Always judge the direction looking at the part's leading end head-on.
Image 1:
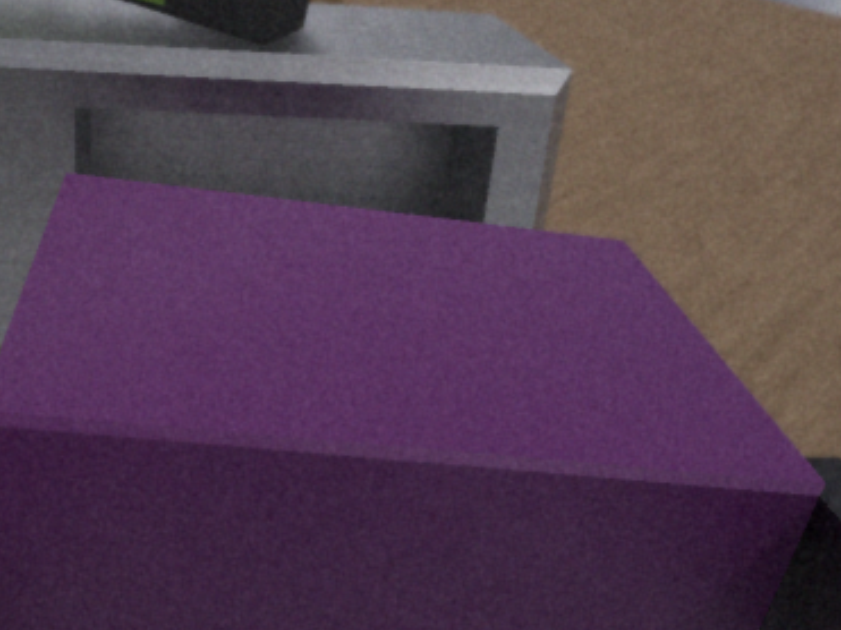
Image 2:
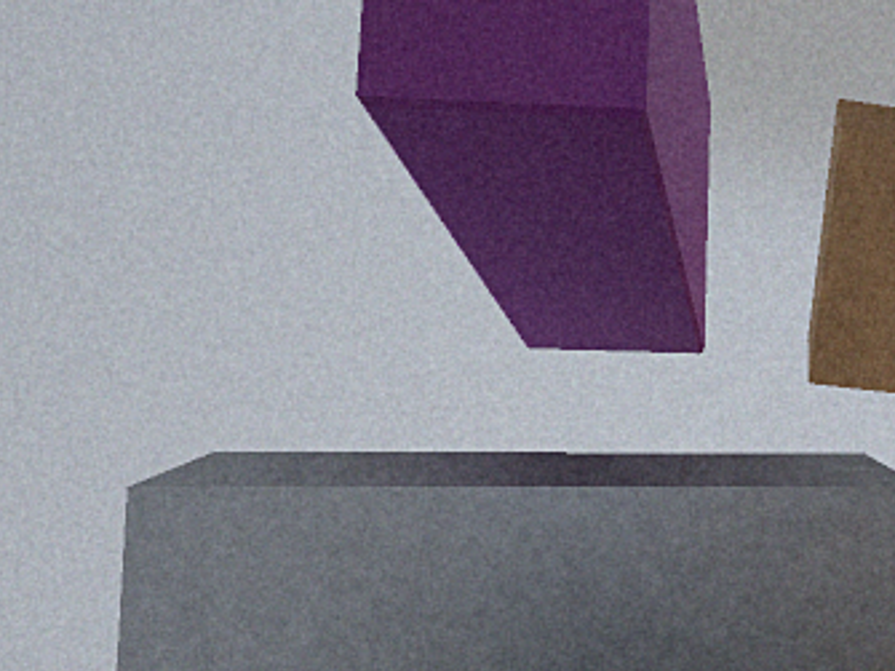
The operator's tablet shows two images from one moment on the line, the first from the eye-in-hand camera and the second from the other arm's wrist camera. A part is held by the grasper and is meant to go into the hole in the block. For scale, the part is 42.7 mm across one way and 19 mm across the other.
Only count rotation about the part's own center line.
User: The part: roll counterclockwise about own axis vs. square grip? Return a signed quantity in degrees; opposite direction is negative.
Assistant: 11

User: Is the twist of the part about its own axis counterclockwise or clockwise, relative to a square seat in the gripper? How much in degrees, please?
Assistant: Counterclockwise, 11 degrees
